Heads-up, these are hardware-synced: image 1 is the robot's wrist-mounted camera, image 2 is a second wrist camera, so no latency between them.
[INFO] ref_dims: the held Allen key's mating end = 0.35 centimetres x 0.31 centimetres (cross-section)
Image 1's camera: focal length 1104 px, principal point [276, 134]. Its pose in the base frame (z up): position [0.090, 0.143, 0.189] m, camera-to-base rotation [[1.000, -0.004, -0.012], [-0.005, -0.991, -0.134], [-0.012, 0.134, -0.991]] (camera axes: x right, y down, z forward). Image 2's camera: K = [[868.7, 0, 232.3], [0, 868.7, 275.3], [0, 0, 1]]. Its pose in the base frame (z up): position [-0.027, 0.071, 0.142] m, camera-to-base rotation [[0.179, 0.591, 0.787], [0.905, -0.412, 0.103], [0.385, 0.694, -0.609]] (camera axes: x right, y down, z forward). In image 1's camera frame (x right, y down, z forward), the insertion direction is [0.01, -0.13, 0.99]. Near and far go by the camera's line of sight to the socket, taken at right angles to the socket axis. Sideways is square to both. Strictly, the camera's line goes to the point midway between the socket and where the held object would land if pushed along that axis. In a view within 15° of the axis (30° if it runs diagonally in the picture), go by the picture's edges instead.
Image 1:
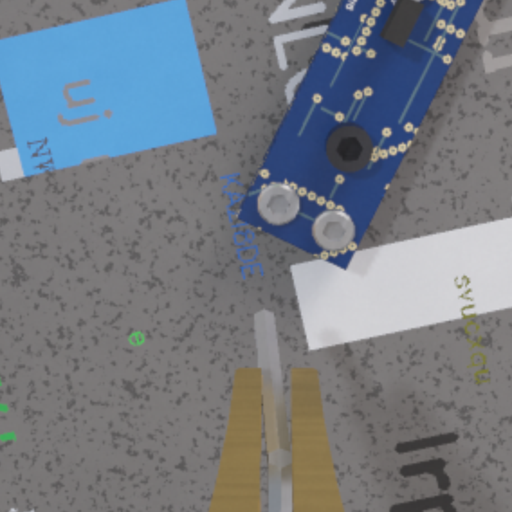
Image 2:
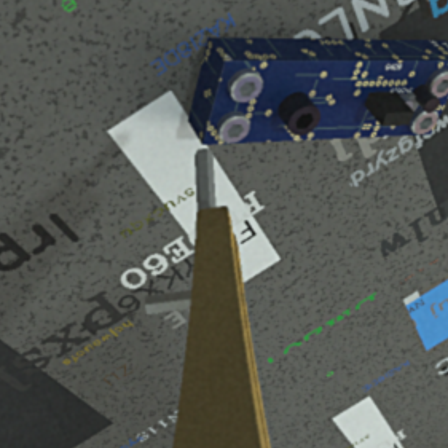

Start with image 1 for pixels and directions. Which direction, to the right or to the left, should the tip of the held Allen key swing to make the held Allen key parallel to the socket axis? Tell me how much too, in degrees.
right, 5°
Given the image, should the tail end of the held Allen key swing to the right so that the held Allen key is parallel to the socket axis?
no
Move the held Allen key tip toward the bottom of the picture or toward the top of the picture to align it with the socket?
up
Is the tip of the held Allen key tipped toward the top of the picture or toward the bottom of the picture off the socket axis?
up
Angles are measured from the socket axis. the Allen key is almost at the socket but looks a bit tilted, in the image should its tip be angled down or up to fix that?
its tip should be angled down.
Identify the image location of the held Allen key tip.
[263, 317]
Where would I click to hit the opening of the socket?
[349, 149]
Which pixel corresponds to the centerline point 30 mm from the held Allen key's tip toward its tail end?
[279, 460]
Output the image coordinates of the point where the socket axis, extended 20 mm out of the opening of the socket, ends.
[357, 170]
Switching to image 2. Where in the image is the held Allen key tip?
[203, 153]
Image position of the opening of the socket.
[304, 121]
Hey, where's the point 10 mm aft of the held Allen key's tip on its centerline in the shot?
[205, 195]
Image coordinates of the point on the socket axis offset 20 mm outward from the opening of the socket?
[349, 181]
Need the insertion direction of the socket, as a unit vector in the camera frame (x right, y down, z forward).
[-0.38, -0.69, 0.61]
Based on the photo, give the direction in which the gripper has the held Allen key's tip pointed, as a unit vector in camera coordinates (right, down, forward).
[-0.06, -0.84, 0.54]
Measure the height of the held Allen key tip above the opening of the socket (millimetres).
10.7 mm
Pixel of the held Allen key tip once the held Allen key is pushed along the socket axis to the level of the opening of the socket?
[183, 119]
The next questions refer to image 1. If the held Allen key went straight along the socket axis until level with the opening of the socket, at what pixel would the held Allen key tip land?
[265, 297]
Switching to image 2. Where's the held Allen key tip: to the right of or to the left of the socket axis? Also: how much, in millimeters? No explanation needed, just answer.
left, 19.9 mm
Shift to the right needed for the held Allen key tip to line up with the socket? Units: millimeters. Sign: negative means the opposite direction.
19.9
